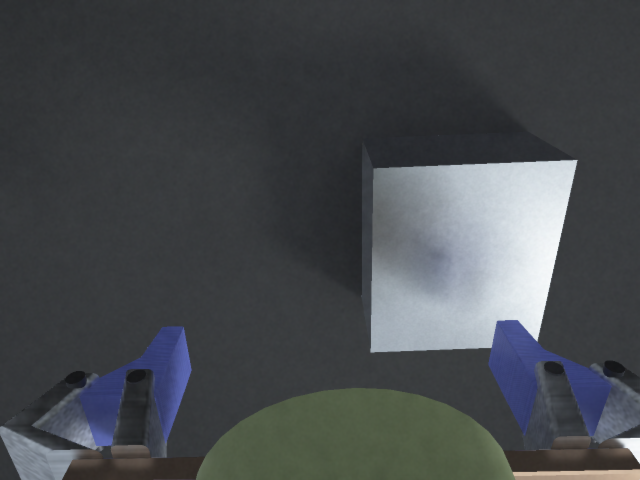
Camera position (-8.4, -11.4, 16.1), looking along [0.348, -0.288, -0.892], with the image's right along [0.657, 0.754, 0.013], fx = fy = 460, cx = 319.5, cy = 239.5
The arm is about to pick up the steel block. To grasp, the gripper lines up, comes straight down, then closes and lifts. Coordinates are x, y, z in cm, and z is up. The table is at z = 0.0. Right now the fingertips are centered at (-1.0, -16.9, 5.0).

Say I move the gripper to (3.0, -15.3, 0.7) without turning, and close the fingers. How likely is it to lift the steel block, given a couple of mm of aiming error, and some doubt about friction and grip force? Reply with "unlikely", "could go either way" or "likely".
could go either way

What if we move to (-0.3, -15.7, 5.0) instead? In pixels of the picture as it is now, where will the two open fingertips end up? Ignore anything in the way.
(229, 340) and (537, 334)

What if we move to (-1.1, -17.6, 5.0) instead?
(166, 358) and (468, 352)

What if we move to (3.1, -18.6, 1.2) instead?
(256, 366) and (476, 361)

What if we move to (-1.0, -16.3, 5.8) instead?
(195, 355) and (519, 349)

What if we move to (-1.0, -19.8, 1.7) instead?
(156, 330) and (396, 325)

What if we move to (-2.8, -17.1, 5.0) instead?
(134, 316) and (452, 310)

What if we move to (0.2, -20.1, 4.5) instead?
(153, 408) and (424, 402)
